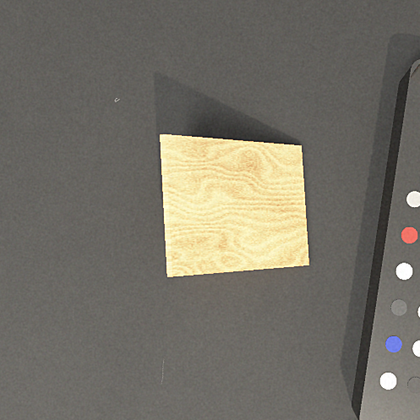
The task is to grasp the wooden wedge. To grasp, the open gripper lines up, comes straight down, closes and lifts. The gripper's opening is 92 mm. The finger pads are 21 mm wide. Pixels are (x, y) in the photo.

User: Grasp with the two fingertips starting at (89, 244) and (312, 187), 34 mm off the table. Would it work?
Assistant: No
